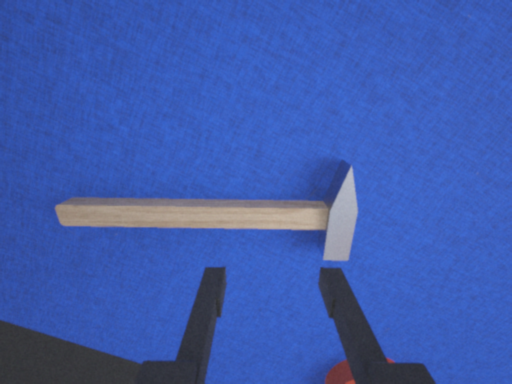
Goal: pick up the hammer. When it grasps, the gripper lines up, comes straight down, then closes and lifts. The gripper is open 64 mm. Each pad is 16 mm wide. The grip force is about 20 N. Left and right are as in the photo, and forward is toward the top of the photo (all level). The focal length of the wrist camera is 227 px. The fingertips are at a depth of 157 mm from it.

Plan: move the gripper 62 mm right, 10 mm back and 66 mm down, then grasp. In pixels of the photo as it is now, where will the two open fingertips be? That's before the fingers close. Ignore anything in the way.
(299, 235) and (364, 235)

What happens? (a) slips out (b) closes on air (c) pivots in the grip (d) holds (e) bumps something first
d
